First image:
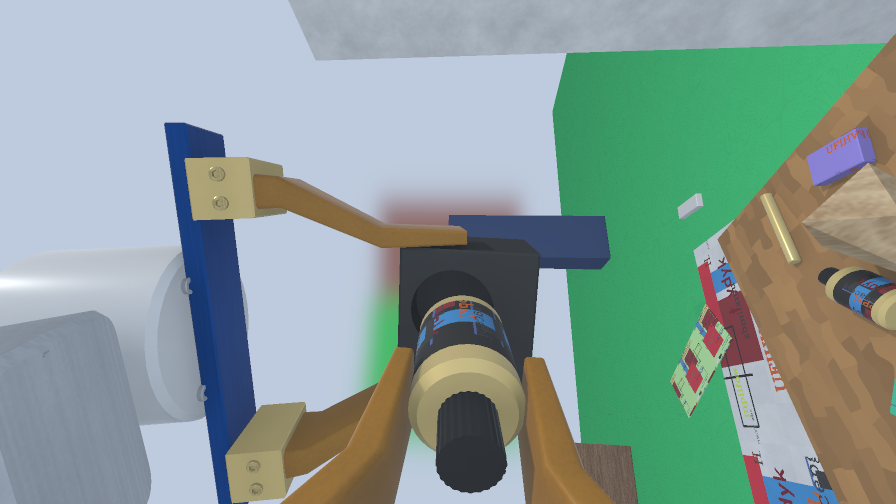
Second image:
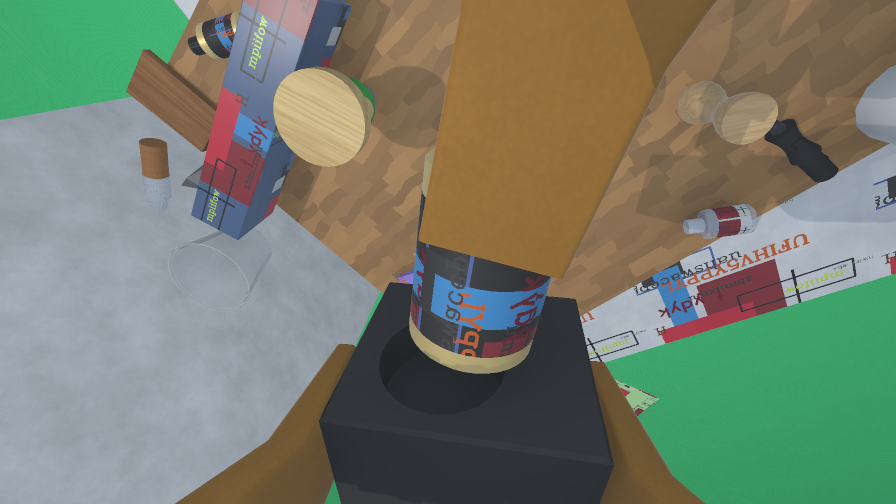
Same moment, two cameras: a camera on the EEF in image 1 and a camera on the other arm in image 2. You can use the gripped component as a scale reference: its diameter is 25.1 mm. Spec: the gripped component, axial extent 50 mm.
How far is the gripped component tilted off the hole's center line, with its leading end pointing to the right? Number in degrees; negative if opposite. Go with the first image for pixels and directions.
-5.5
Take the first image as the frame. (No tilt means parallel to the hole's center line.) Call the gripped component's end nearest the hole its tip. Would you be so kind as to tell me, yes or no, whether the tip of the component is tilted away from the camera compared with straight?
No
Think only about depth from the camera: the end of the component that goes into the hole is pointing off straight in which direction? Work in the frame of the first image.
Toward the camera
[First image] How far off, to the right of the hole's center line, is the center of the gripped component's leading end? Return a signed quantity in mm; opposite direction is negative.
3.9
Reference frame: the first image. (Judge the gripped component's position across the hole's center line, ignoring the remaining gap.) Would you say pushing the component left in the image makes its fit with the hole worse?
No
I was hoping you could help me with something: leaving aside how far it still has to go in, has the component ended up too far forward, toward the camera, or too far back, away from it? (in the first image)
back
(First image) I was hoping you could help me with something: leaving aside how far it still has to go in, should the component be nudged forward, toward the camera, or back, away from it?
forward
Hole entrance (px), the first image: (452, 310)
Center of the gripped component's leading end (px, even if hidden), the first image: (461, 331)
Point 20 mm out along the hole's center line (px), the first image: (446, 334)
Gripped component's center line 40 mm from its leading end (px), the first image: (468, 425)
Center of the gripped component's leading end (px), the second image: (468, 335)
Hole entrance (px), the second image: (442, 358)
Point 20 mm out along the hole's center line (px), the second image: (441, 279)
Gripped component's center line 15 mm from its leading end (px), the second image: (480, 273)
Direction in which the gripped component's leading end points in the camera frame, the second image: [-0.12, 0.89, 0.44]
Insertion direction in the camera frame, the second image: [0.00, 0.86, 0.50]
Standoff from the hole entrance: 4.1 mm
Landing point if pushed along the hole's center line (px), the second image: (468, 350)
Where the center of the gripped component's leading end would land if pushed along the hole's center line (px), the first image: (461, 326)
